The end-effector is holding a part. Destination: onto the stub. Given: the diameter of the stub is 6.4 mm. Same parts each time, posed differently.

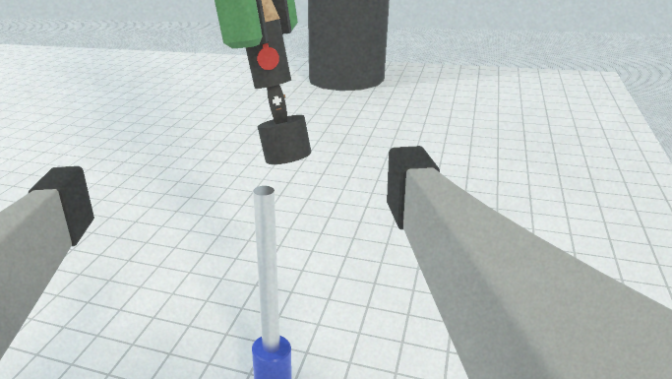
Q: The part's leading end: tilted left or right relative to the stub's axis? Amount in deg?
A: 10 deg right
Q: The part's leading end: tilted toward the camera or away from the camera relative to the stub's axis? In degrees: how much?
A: 11 deg toward
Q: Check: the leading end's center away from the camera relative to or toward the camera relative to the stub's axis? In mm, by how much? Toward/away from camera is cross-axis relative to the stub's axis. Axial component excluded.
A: 14.0 mm away
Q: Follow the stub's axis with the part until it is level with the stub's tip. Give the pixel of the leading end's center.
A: (288, 169)
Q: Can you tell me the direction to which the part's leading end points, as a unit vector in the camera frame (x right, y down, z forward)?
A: [0.22, 0.91, 0.34]

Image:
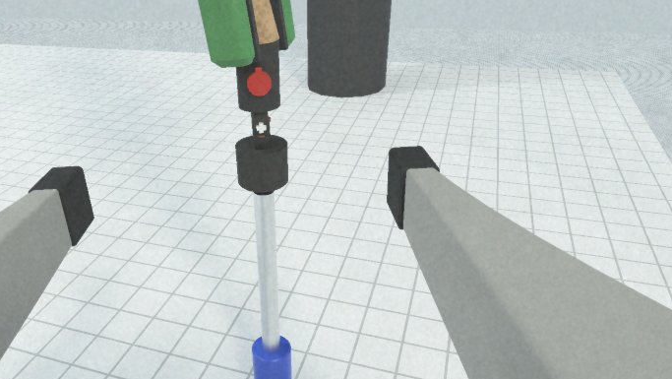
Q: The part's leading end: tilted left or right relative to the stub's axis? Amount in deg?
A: 0 deg
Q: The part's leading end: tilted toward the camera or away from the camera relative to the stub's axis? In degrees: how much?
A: 0 deg
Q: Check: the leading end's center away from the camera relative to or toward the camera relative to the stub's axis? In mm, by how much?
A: 0.0 mm
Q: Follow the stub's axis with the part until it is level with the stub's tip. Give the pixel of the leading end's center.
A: (263, 190)
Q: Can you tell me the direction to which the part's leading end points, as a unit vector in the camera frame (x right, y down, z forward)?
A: [0.05, 0.84, 0.53]

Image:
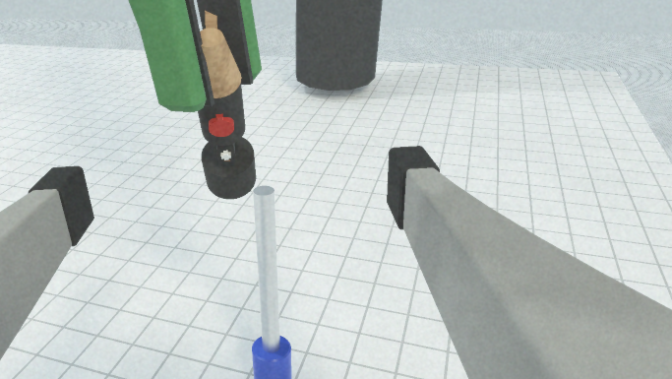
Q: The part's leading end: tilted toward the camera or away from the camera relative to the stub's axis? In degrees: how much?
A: 29 deg away
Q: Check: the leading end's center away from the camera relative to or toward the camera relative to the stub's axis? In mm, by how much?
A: 2.0 mm away
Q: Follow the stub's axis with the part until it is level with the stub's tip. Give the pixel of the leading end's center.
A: (232, 189)
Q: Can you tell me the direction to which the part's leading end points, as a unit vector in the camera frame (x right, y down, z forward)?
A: [0.04, 0.48, 0.87]

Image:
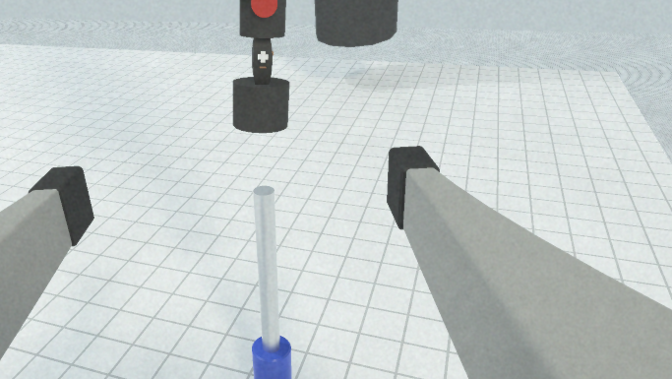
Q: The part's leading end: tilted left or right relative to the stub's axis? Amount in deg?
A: 4 deg left
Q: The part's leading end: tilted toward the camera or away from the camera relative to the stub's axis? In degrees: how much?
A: 6 deg toward
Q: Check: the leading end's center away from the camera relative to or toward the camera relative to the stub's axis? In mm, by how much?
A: 4.4 mm toward
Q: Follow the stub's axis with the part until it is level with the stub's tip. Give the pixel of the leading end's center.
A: (263, 197)
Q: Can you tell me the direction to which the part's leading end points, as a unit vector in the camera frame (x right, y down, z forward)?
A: [-0.02, 0.90, 0.44]

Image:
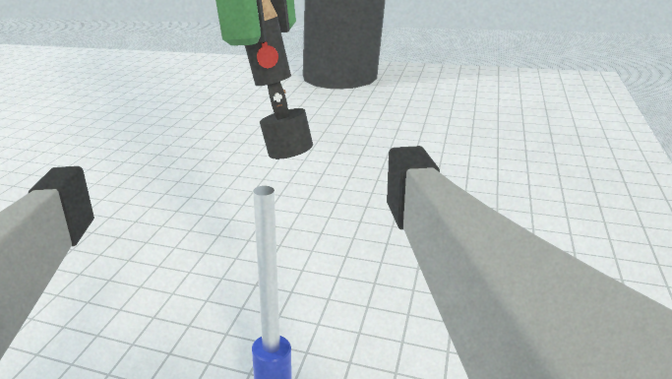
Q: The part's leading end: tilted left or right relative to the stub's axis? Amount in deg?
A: 12 deg right
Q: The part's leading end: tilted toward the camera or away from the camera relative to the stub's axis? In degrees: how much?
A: 7 deg toward
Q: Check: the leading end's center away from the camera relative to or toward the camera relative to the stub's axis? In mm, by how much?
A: 19.2 mm away
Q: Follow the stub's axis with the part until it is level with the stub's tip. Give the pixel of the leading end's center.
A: (291, 162)
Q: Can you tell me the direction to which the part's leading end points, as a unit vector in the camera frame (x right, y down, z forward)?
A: [0.26, 0.88, 0.40]

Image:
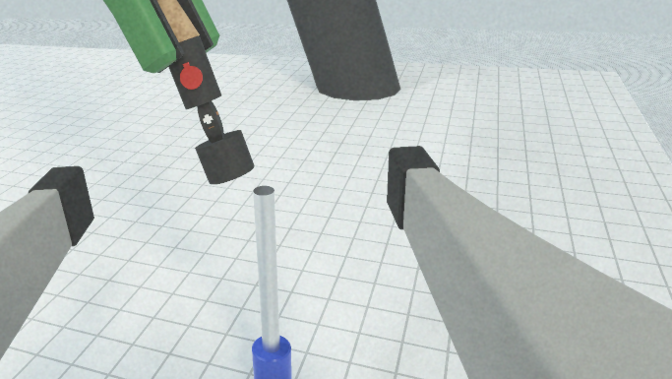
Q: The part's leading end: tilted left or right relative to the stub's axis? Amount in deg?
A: 17 deg right
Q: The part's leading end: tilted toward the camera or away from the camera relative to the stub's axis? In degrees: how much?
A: 14 deg toward
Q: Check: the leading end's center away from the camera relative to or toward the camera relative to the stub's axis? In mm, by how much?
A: 6.2 mm away
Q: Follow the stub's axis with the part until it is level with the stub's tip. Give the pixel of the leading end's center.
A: (232, 183)
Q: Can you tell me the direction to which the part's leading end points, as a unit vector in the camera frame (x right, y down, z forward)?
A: [0.34, 0.89, 0.31]

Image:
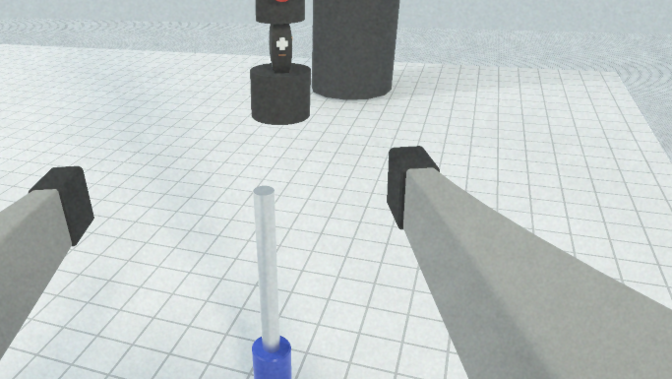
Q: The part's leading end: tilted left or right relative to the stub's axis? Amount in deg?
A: 1 deg left
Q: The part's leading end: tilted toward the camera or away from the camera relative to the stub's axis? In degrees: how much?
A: 2 deg toward
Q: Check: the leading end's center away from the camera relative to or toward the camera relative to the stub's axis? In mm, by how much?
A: 10.7 mm toward
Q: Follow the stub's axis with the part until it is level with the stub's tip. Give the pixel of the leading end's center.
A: (283, 207)
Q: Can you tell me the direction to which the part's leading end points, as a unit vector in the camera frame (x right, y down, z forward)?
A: [0.03, 0.87, 0.50]

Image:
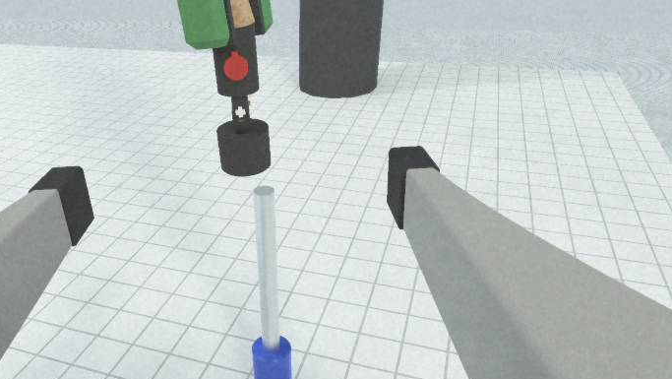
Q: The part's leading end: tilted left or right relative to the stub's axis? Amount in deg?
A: 2 deg right
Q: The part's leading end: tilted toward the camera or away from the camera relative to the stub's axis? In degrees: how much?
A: 2 deg away
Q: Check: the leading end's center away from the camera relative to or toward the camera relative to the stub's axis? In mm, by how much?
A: 3.3 mm away
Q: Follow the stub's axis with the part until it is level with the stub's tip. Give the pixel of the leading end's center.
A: (247, 186)
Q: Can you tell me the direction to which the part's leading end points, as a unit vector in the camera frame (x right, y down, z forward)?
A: [0.08, 0.83, 0.56]
